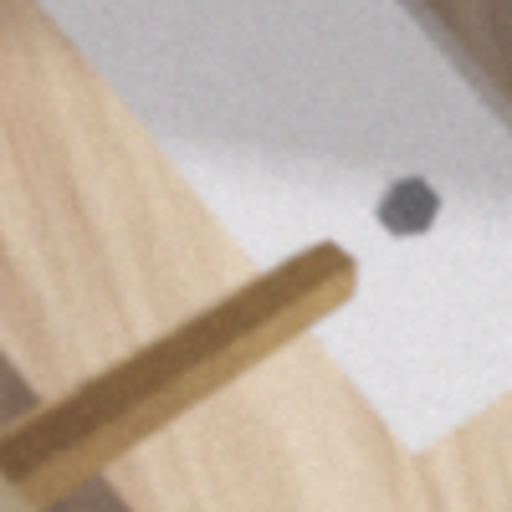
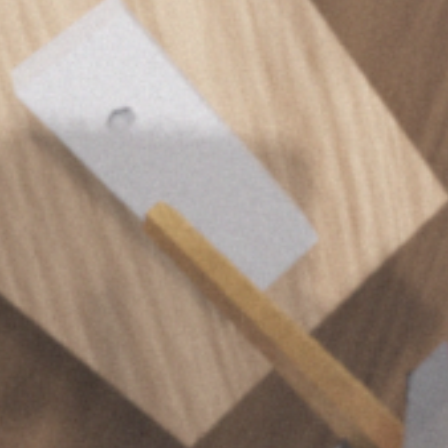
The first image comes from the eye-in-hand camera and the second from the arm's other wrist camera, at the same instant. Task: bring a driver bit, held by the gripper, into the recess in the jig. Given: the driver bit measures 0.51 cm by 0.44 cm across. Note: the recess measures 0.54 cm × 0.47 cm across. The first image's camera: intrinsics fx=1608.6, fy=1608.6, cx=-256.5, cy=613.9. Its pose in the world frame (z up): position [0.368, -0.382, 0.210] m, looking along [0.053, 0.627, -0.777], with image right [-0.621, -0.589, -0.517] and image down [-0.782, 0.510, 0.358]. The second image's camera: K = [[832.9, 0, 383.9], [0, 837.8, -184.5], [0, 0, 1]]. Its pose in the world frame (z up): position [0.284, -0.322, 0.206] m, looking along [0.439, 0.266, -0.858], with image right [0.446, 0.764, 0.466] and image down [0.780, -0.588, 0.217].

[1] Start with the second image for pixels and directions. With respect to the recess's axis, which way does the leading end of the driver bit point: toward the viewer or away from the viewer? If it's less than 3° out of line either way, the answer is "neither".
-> neither

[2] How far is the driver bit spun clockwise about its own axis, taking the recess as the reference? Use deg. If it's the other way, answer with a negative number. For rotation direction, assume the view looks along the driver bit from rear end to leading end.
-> -14

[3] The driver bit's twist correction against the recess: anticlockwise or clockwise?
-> The twist correction is clockwise.

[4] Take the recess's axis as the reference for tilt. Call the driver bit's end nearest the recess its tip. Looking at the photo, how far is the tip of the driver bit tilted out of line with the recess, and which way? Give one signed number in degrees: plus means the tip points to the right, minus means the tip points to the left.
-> -15°

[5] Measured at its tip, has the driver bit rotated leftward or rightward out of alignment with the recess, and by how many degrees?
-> Leftward, 15°

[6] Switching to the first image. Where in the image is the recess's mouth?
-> x=407, y=207

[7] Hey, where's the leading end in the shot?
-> x=328, y=272

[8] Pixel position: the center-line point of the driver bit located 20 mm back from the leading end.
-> x=169, y=374

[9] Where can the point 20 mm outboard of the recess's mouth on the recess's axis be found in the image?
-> x=350, y=254

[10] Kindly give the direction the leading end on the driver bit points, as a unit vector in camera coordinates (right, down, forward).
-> [0.68, -0.43, 0.59]

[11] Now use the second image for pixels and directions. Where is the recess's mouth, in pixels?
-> x=121, y=120

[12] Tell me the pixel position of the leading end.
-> x=156, y=216

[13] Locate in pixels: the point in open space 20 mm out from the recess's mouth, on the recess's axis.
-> x=146, y=189

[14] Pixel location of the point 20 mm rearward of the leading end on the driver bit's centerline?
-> x=229, y=289

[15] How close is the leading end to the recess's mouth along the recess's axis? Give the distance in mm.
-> 26.6 mm

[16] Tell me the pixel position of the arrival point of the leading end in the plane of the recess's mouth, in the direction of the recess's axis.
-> x=121, y=120

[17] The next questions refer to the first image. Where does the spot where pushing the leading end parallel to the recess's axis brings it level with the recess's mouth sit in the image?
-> x=407, y=207
